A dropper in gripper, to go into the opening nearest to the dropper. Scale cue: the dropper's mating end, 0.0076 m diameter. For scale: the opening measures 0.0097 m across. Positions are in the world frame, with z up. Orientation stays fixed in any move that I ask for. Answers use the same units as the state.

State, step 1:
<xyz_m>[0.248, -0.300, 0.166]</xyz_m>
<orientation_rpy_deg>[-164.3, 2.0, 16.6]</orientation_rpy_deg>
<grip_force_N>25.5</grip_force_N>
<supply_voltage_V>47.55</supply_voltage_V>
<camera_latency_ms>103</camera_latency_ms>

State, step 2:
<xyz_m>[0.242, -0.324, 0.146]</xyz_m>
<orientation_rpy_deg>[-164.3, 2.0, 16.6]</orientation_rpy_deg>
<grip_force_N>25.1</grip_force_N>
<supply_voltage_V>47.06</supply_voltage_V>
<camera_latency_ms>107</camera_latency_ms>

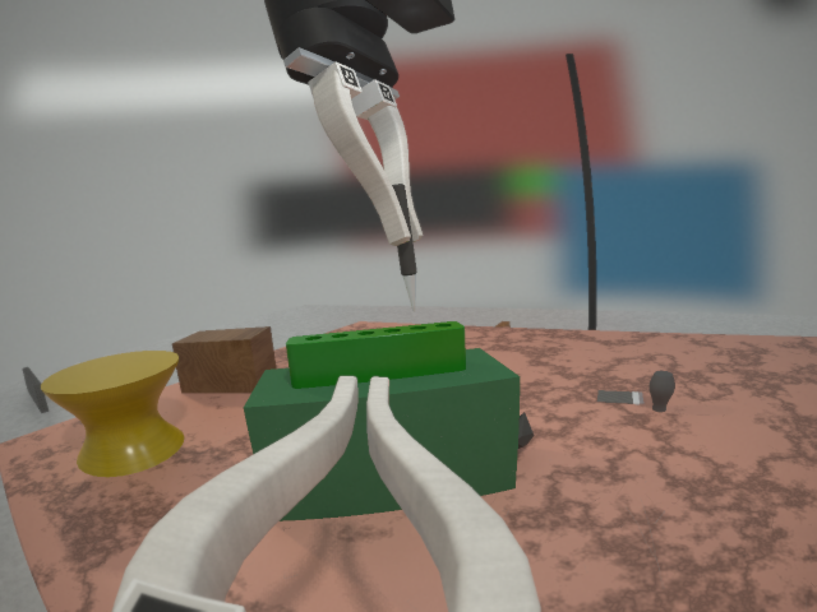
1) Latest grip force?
25.1 N

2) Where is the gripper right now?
[0.242, -0.324, 0.146]
